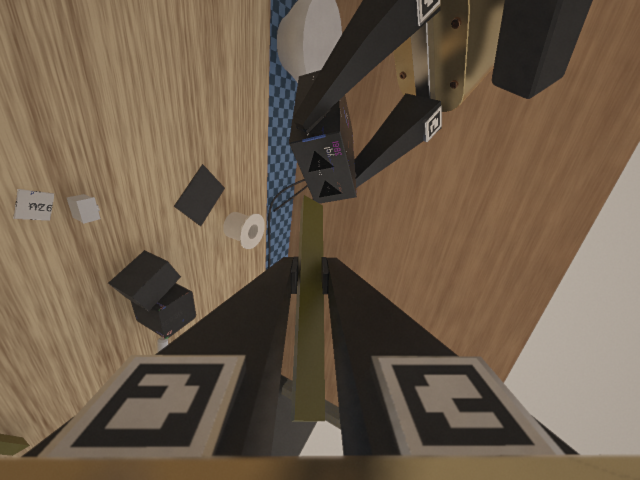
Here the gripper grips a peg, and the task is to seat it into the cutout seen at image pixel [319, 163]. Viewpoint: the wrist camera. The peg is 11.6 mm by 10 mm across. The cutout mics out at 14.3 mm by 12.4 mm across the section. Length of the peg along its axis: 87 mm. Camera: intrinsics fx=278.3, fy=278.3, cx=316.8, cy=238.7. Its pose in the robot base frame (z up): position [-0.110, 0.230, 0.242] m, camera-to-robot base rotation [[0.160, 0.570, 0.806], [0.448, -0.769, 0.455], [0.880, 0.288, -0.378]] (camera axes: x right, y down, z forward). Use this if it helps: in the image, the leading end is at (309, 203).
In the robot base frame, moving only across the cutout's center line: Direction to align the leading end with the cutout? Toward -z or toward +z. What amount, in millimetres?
4.4 mm +z
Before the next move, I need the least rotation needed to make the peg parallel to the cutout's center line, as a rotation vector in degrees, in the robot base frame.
[2, 0, -1]
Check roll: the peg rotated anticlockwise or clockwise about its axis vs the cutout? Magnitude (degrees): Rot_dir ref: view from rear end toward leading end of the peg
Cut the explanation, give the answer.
4° anticlockwise
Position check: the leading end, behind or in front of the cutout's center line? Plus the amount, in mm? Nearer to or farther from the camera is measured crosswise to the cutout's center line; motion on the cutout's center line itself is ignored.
5.9 mm behind
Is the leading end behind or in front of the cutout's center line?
behind
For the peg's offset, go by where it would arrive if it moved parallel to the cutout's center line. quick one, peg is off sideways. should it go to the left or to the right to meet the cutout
to the right
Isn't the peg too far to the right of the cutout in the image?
No
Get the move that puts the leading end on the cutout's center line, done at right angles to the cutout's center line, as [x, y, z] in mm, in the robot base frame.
[-5.0, 2.0, 4.4]
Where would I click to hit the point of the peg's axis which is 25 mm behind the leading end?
(308, 247)
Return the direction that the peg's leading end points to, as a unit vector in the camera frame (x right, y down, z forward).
[0.00, -0.82, 0.57]
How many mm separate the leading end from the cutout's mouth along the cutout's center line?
22.4 mm
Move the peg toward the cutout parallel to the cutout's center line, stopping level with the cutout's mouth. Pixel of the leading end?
(311, 172)
